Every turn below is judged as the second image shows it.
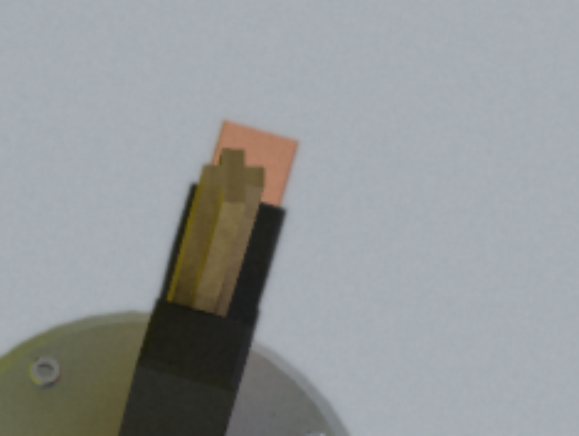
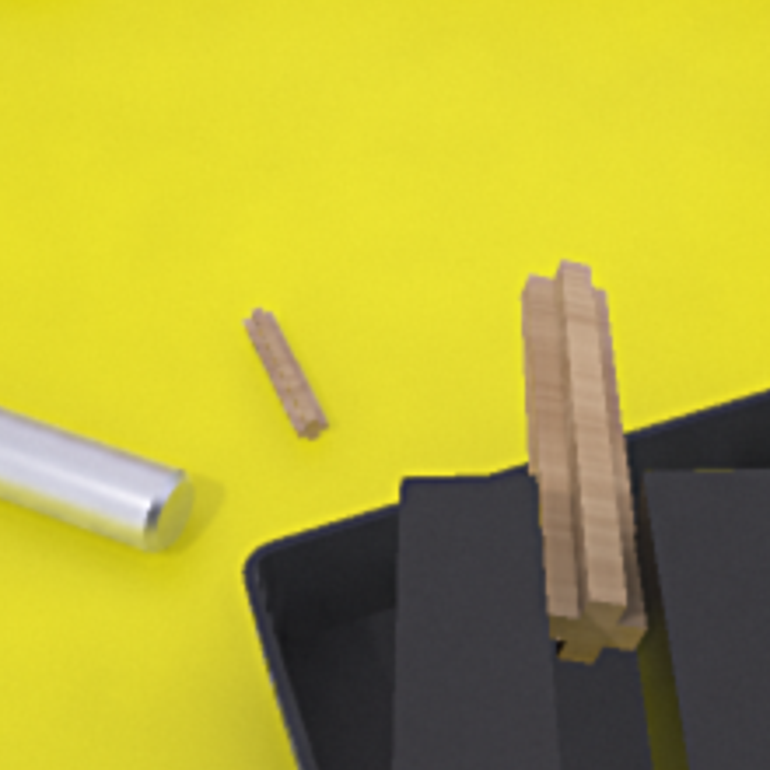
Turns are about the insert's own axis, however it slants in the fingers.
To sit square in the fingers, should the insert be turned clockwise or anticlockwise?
anticlockwise

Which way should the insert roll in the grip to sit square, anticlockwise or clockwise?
anticlockwise
